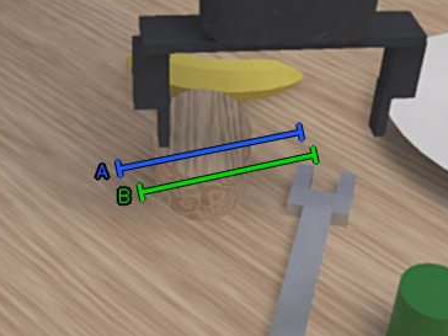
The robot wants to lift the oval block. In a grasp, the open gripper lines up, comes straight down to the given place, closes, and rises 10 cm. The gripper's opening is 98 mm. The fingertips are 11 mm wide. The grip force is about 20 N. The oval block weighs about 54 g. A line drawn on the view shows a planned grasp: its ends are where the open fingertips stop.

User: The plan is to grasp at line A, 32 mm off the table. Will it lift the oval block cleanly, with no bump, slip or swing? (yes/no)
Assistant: no
